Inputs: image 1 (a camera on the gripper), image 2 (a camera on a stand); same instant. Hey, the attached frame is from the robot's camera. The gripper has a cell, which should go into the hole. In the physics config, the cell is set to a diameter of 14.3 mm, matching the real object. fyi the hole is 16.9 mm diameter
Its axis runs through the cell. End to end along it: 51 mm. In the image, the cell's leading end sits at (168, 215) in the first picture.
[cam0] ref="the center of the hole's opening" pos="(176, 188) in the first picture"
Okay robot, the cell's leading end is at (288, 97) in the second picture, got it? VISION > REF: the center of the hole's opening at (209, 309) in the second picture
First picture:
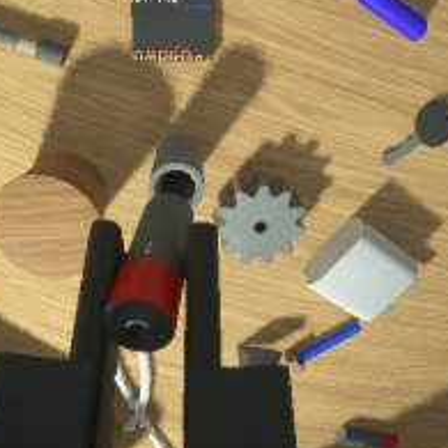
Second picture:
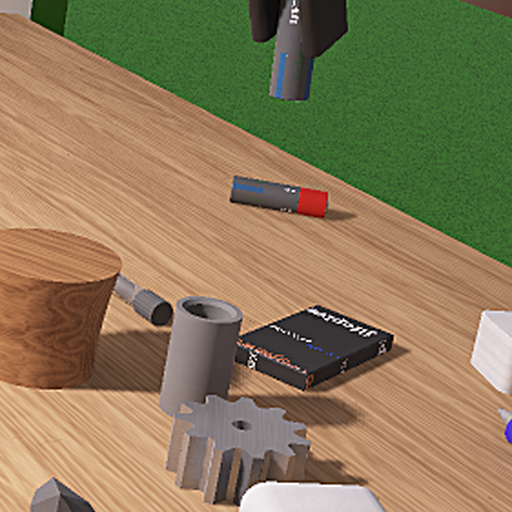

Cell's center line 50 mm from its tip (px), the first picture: (138, 327)
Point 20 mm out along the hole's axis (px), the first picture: (174, 208)
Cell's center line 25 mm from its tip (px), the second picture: (297, 27)
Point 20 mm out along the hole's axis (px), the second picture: (218, 257)
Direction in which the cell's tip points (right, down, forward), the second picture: [-0.09, 0.96, 0.28]
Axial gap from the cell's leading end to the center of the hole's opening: 76.9 mm
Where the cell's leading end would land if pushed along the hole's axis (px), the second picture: (251, 296)
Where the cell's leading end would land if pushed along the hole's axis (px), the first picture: (177, 133)
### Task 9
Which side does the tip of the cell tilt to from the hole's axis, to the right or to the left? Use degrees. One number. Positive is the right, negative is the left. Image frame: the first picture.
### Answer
4
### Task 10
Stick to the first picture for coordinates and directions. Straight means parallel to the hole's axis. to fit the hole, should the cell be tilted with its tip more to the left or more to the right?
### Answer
left
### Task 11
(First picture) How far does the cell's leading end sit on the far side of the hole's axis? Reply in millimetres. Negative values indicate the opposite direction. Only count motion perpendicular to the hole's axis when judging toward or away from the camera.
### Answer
-25.6
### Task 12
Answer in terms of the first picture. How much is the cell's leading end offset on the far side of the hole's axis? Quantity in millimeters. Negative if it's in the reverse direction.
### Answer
-25.6
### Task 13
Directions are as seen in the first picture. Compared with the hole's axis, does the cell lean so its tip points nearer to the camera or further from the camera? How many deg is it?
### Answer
0 deg
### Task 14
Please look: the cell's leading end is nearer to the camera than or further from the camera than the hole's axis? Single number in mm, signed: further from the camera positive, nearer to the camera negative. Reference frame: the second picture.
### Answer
21.4
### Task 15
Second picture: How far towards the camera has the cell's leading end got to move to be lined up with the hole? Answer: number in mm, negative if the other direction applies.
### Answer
21.4
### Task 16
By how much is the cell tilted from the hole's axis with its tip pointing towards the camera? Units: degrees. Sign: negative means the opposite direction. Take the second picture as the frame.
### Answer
2
